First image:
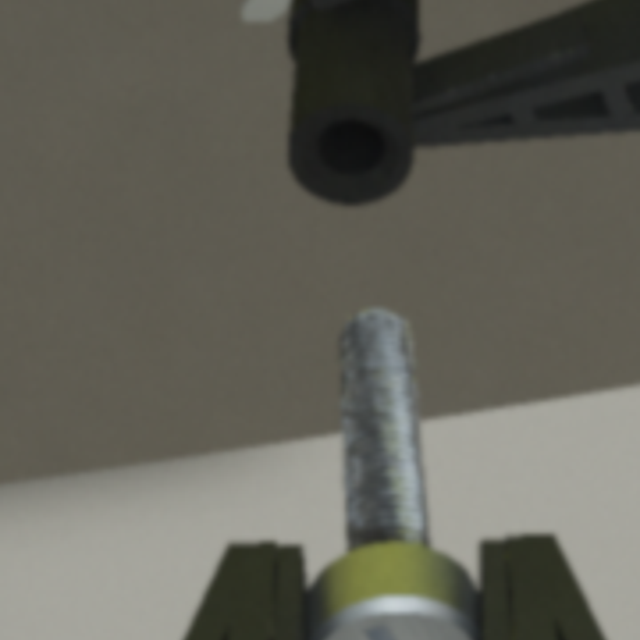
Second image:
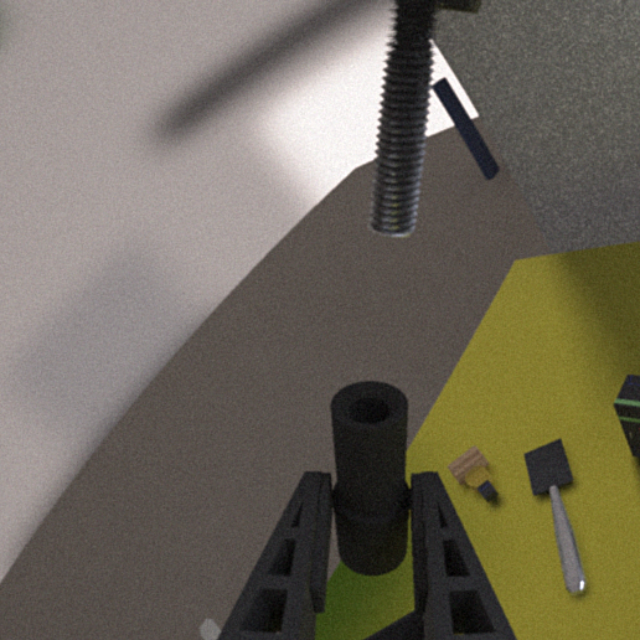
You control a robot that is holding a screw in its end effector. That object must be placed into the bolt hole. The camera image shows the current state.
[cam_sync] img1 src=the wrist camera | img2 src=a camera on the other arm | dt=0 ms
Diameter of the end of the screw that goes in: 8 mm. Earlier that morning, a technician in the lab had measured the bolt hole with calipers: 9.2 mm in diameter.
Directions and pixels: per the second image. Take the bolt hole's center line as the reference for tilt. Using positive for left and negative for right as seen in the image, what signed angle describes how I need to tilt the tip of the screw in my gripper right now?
-5°

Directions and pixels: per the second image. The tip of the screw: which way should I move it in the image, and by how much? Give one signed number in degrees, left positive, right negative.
-5°

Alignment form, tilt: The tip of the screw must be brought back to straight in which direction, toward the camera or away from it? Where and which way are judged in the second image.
The tip must be brought back 5° toward the camera.

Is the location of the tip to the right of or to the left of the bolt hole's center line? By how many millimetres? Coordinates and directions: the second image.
Right, 4.2 mm

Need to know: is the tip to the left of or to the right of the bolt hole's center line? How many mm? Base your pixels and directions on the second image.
Right, 4.2 mm

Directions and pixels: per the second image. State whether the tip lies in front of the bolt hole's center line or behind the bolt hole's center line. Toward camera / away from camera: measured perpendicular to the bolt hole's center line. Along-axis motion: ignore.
In front
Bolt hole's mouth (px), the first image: (350, 156)
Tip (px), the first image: (375, 336)
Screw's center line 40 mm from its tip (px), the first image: (392, 608)
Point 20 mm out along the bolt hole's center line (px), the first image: (348, 252)
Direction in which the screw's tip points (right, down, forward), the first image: [-0.06, -0.57, 0.82]
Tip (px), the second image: (391, 229)
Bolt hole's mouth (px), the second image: (369, 404)
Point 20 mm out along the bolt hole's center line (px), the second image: (367, 323)
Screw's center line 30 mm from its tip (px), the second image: (411, 47)
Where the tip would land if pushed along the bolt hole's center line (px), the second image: (389, 420)
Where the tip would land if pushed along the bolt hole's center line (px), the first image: (375, 118)

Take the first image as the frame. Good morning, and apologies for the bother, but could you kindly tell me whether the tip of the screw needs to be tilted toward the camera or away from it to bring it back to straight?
Toward

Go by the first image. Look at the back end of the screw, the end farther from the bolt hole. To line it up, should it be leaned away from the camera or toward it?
Away
